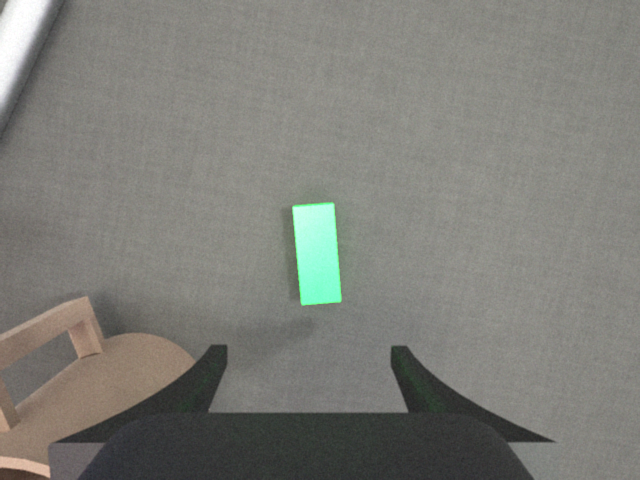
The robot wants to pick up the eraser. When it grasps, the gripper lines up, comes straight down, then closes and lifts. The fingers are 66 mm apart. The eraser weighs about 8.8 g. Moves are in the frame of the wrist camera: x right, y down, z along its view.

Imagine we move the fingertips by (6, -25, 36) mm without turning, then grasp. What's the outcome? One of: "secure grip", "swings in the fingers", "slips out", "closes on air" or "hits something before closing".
closes on air

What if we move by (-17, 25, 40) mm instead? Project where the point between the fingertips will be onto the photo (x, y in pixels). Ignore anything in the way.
(276, 383)

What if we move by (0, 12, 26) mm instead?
(310, 365)
